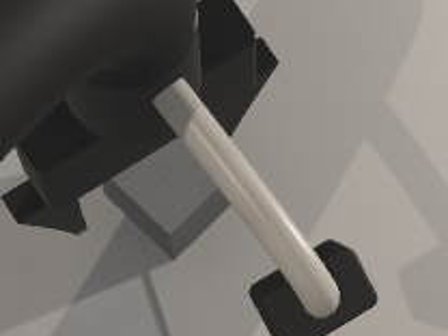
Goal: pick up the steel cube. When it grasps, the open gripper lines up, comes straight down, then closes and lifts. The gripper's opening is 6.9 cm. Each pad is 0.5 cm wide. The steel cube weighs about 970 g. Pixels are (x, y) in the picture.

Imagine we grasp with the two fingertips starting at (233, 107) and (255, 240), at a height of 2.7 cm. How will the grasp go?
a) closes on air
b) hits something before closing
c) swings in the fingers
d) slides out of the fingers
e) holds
d
